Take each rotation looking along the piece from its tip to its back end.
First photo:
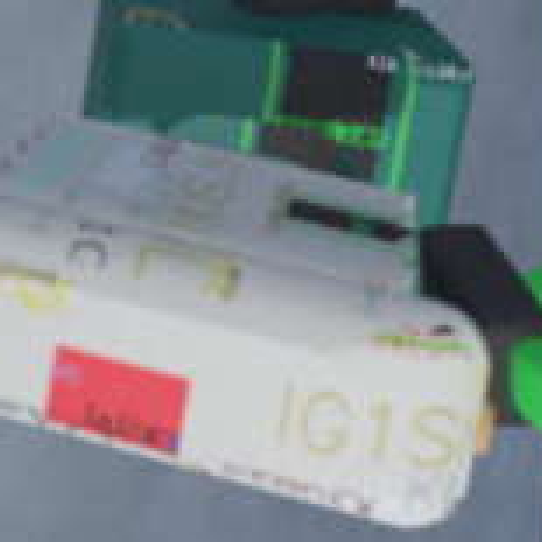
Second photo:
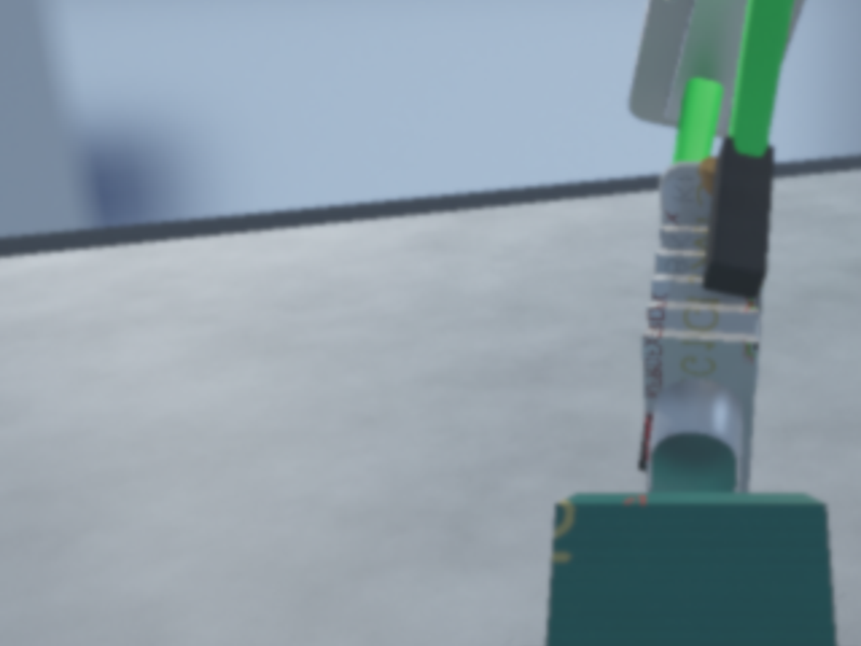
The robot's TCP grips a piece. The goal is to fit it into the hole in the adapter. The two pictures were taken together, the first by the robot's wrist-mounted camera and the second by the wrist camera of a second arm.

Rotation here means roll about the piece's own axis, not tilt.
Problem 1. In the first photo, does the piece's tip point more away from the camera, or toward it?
away
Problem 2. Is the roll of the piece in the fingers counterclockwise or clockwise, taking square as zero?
counterclockwise
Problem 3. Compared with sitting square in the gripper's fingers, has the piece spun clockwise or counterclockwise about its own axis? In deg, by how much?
counterclockwise, 12°
